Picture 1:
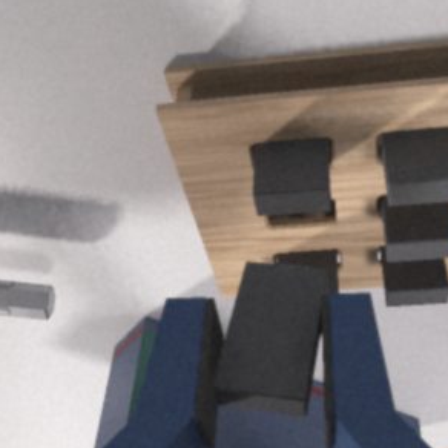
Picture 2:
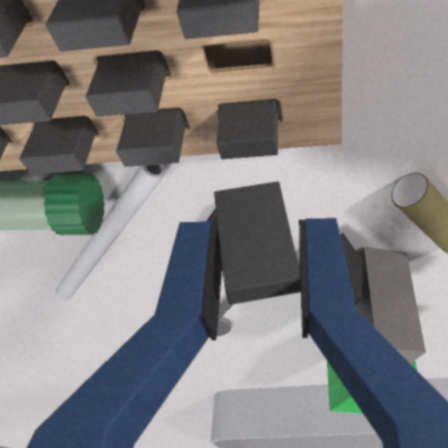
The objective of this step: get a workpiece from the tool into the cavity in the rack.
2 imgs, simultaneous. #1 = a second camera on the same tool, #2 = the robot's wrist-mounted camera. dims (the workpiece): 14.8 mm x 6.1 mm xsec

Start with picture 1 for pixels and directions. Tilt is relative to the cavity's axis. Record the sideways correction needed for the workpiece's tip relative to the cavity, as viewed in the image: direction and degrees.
Left, 10°
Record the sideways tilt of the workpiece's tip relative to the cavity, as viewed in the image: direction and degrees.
Right, 10°
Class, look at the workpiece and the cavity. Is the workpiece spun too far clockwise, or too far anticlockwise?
clockwise
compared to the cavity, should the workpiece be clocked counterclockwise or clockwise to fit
counterclockwise
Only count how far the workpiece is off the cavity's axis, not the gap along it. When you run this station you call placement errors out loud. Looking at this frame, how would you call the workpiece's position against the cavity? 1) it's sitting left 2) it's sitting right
1
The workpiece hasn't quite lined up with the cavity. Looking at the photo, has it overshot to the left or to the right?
It has overshot to the left.
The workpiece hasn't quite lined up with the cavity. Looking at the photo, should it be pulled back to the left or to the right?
It should be pulled back to the right.
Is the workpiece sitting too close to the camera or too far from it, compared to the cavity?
Too close
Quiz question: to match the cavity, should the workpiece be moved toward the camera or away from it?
Away from it
